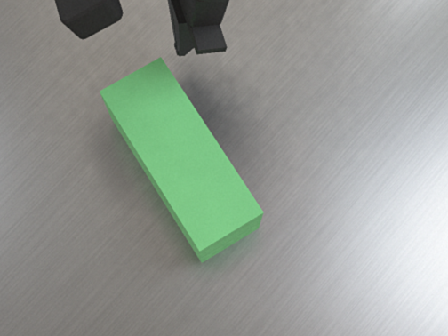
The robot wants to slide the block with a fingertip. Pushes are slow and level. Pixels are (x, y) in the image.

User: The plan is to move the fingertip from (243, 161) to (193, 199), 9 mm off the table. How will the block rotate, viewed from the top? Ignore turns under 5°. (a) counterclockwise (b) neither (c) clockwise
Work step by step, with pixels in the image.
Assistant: In the image, it goes mostly left.
The center of mass is at (181, 162). Projected to the push's height, it's at (183, 169).
The push's line passes below the center of mass.
Pushing left, below the center of mass, turns it clockwise.
Answer: c
